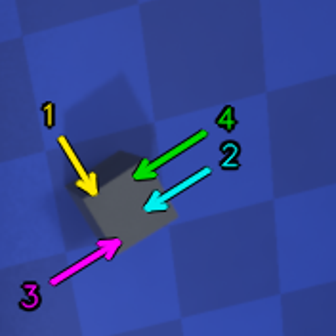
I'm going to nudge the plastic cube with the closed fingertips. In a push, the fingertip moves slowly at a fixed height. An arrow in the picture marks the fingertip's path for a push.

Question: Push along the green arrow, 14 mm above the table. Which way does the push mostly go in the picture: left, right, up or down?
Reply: left

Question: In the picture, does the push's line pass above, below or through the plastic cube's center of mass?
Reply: Above it

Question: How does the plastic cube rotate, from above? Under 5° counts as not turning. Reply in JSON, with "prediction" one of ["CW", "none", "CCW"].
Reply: {"prediction": "CCW"}
